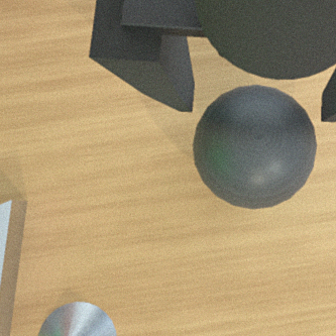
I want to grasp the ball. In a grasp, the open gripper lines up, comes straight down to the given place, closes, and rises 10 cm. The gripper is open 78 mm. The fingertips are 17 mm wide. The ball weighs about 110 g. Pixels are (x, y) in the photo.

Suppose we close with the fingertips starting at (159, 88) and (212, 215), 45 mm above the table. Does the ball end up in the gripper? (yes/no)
no
